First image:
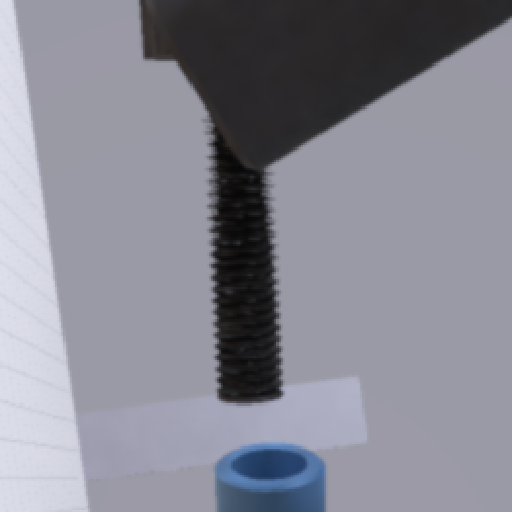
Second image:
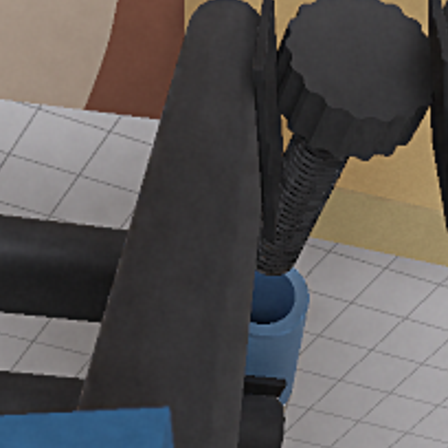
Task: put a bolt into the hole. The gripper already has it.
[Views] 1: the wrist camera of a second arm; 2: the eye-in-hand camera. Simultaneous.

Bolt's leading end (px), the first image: (250,397)
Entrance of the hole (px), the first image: (269,464)
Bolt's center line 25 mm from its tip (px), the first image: (239,171)
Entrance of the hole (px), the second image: (263,295)
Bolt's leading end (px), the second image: (269,252)
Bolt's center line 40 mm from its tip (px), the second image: (353,77)
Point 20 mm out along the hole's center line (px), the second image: (274,219)
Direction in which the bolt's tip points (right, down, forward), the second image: [-0.30, 0.64, 0.71]
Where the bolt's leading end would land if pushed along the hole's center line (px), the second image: (265,282)
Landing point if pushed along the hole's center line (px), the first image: (252,463)
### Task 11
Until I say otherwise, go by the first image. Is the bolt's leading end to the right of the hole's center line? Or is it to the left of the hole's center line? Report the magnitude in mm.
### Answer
Left, 2.0 mm
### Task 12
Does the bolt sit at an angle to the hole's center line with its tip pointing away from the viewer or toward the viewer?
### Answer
Toward
